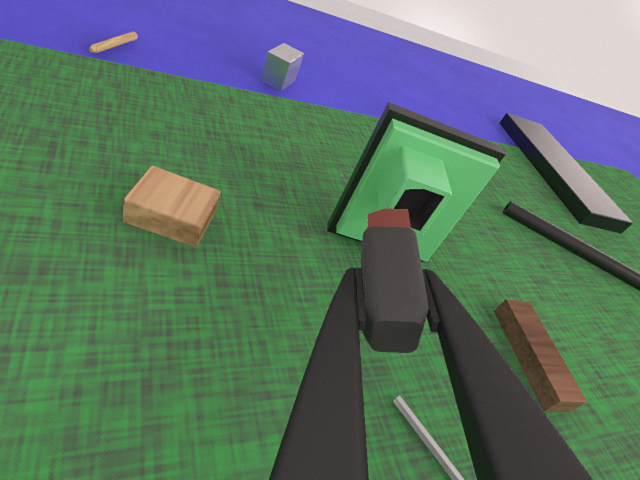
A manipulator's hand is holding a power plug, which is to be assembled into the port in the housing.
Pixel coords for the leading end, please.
[385, 227]
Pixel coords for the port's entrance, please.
[414, 208]
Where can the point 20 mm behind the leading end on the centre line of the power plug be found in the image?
[389, 266]
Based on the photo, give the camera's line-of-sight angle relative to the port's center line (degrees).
38.2
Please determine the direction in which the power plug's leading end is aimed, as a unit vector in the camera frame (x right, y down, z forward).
[0.06, -0.67, 0.74]
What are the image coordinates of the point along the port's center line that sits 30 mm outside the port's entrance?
[425, 267]
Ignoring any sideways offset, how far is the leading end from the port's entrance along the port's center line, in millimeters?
5.2 mm
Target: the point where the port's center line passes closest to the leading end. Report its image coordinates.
[416, 217]
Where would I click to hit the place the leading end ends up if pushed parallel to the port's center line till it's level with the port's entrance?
[384, 218]
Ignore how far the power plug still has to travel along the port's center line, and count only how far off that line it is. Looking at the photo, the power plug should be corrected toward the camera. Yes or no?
Yes
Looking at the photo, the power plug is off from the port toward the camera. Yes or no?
No
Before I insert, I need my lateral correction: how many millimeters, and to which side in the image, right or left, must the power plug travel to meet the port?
11.2 mm, right
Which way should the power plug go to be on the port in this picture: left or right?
right
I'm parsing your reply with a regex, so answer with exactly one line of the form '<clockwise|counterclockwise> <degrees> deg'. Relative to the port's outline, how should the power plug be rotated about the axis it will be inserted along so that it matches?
clockwise 20.7 deg
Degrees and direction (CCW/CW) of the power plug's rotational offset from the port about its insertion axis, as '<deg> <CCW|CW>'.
20.7 CCW
